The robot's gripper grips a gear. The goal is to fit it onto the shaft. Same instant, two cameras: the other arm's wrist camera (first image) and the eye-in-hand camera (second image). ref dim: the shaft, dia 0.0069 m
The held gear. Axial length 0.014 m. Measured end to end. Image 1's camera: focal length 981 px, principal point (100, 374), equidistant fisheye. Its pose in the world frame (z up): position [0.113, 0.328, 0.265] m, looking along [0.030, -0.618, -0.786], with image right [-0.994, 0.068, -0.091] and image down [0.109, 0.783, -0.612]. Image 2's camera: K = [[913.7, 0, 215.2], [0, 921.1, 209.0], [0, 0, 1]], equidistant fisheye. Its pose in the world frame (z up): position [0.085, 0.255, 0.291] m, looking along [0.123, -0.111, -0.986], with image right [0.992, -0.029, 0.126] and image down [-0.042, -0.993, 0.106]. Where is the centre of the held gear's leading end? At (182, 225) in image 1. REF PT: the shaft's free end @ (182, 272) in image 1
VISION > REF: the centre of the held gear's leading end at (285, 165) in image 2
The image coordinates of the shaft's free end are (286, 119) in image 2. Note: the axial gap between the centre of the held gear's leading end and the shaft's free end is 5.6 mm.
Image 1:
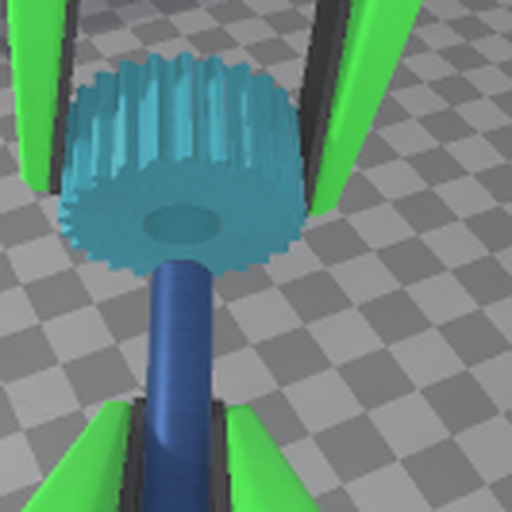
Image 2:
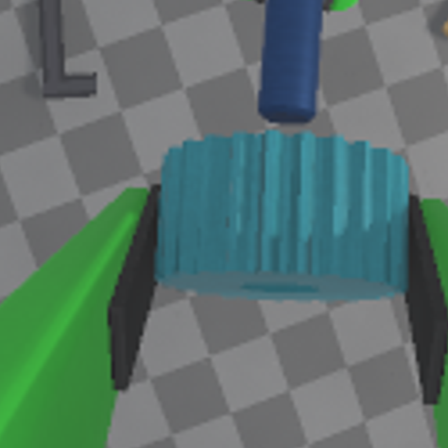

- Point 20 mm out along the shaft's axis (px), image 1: (185, 130)
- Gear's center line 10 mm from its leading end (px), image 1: (181, 152)
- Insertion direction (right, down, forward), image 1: [-0.06, 0.91, -0.40]
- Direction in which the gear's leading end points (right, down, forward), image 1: [-0.03, 0.93, -0.36]
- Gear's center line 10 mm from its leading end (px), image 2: (281, 252)
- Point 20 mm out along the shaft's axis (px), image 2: (272, 292)
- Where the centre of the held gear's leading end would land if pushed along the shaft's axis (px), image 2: (288, 117)
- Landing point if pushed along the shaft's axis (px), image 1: (181, 268)

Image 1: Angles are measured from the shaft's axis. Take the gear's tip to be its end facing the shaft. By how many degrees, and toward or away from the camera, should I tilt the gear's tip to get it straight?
3 degrees, toward the camera.

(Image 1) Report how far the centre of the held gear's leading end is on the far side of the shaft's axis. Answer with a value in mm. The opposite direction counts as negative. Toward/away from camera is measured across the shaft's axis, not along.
-0.8
